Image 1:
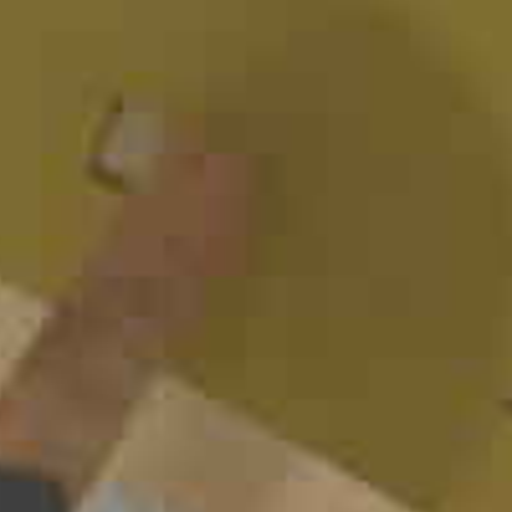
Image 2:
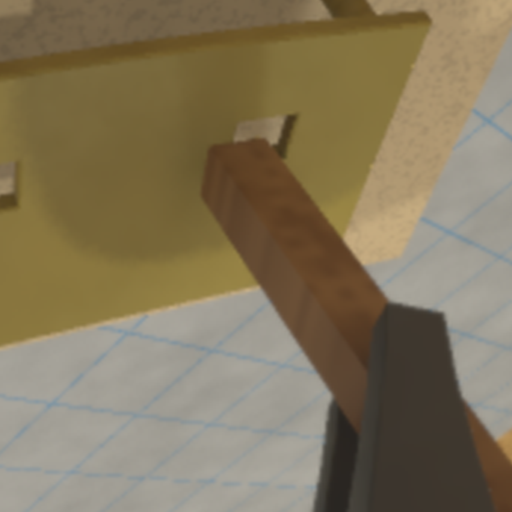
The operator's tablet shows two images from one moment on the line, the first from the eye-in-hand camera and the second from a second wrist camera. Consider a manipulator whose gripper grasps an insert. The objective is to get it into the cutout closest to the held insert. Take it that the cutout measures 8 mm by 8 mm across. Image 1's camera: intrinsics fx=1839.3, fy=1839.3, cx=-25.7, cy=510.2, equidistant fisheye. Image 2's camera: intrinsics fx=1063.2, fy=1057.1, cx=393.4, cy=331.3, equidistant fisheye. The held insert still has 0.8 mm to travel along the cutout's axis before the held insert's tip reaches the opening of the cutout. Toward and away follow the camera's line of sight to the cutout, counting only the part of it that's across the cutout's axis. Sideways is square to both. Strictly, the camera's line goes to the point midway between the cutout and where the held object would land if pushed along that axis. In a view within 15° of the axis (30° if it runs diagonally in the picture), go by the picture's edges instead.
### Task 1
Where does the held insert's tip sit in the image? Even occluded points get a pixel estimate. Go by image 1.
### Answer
[210, 175]
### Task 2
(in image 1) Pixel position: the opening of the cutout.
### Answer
[150, 165]
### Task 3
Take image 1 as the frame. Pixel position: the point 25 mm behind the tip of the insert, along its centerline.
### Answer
[55, 422]
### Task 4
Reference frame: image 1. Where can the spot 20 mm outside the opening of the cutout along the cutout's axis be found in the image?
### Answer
[48, 322]
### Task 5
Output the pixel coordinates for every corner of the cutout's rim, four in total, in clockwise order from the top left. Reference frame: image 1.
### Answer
[120, 98], [220, 152], [179, 230], [83, 178]
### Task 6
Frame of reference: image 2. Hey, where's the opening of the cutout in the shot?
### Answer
[262, 141]
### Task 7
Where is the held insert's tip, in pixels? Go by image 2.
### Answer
[230, 164]
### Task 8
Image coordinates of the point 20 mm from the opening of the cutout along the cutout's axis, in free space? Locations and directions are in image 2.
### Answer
[327, 263]
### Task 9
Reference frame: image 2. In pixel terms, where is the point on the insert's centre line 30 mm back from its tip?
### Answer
[345, 325]
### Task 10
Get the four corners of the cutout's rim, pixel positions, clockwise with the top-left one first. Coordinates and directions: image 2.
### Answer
[239, 123], [298, 114], [284, 158], [227, 167]
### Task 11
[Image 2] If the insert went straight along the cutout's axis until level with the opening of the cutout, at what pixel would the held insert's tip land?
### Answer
[228, 159]
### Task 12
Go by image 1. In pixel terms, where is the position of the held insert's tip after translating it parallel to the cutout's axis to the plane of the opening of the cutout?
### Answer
[214, 170]
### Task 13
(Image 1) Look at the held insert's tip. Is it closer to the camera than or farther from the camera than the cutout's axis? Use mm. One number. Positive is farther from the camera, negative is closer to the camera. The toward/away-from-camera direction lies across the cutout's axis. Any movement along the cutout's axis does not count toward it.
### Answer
-2.7
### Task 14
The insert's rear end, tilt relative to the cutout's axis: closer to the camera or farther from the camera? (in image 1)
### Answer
farther
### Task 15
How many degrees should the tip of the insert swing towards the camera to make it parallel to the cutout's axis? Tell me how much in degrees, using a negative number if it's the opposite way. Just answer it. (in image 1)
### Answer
-11
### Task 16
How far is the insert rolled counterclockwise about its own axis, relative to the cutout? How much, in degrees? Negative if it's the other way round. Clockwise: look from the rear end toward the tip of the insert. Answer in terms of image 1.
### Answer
-3
